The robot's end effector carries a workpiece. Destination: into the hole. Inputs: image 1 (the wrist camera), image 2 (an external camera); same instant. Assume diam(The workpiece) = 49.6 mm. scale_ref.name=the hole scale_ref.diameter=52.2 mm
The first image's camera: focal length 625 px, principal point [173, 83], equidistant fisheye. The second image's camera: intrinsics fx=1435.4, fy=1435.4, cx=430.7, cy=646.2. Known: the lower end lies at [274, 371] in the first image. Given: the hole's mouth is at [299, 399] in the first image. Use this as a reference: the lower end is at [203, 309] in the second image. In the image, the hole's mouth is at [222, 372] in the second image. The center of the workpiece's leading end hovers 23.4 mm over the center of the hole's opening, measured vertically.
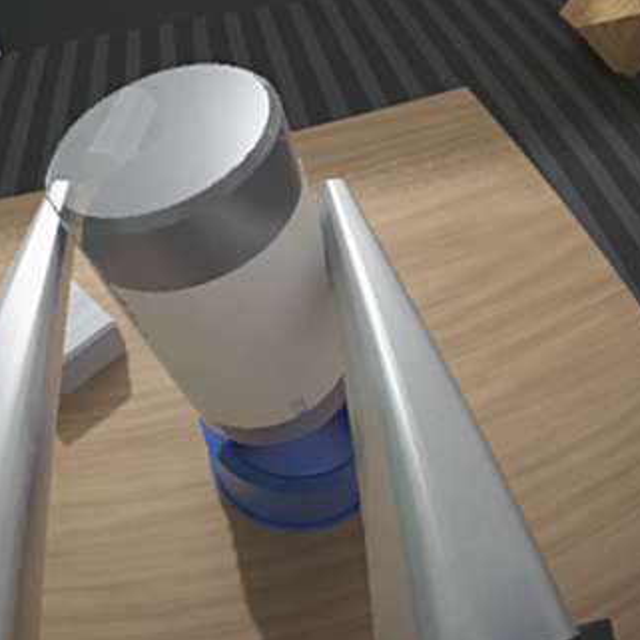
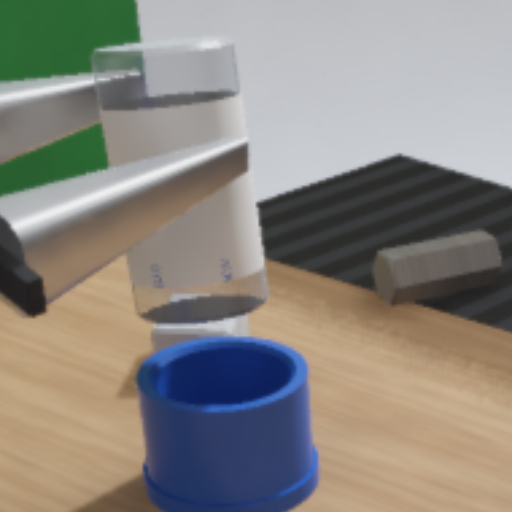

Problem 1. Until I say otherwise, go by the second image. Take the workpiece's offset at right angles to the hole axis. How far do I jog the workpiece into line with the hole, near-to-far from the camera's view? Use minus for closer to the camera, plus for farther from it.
-5.4 mm

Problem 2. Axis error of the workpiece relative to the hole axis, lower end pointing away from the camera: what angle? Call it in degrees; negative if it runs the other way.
-11

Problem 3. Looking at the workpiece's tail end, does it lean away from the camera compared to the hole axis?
yes

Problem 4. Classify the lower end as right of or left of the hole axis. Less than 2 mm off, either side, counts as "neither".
left

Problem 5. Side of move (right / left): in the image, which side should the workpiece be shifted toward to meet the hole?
Right

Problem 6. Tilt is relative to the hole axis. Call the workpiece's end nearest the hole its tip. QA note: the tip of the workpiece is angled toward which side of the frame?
Right

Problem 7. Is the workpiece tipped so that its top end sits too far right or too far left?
left

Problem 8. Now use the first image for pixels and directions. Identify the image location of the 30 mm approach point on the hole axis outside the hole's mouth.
[297, 355]

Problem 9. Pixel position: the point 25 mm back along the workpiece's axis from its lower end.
[250, 325]

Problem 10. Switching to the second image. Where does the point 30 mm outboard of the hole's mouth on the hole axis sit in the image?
[215, 297]

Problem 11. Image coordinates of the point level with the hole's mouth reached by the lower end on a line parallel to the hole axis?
[209, 366]

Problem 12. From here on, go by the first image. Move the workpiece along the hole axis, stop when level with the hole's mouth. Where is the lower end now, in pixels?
[277, 404]
